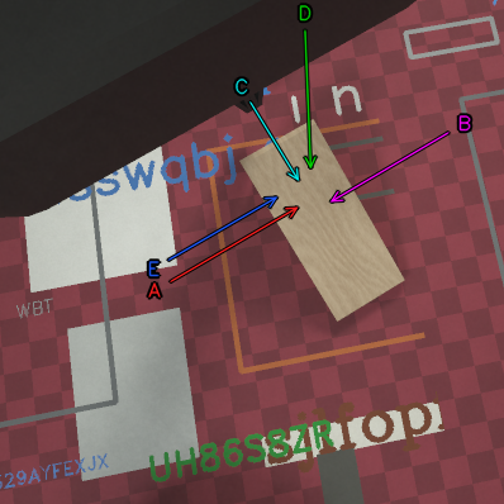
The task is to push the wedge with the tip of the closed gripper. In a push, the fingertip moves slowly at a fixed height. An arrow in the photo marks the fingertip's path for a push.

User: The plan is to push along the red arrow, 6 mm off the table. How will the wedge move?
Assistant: It slides, and turns clockwise by about 10° (seen from above).
